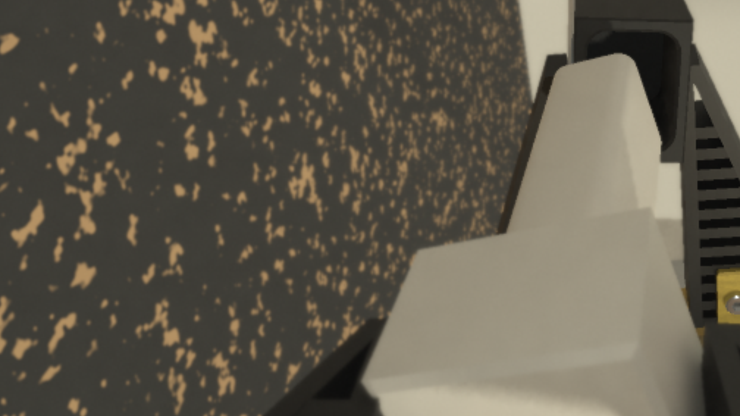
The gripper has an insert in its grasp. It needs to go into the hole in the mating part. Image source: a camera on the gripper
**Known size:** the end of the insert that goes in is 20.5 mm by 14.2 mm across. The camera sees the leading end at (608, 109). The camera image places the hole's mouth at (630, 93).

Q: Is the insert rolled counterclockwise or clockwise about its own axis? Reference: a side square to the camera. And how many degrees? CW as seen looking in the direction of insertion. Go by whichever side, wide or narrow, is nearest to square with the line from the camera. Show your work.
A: Across its leading end, its midline runs from (573, 116) to (644, 101)
Square to the camera, that would run from (571, 102) to (645, 115)
So it's rolled about 26° counterclockwise
So: 26° counterclockwise

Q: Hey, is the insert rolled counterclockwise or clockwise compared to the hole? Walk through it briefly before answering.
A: Across its leading end, its midline runs from (573, 116) to (644, 101)
Matched to the hole, that would run from (571, 106) to (646, 111)
So it's rolled about 19° counterclockwise
So: Counterclockwise

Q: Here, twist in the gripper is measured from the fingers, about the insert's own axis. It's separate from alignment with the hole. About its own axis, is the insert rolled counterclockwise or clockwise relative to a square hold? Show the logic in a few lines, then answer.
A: Across its leading end, its midline runs from (573, 116) to (644, 101)
Square in the fingers, that would run from (571, 105) to (646, 112)
So it's rolled about 20° counterclockwise
So: Counterclockwise

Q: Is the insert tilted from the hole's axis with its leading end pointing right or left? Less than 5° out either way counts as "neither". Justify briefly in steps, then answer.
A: Leading end at (608, 109)
50 mm back along its center line: (569, 326)
If it were straight, that would be at (619, 261)
The difference has a component of 59.0 px left
At about 8.46 px/mm, that's 59.0 / 8.46 = 7.0 mm
Its back end leans asin(7.0 / 50) = 8° that way, so its leading end points right
So: Right

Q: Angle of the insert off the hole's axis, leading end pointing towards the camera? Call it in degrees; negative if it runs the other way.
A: +10
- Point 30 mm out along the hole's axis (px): (640, 161)
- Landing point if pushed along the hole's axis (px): (607, 94)
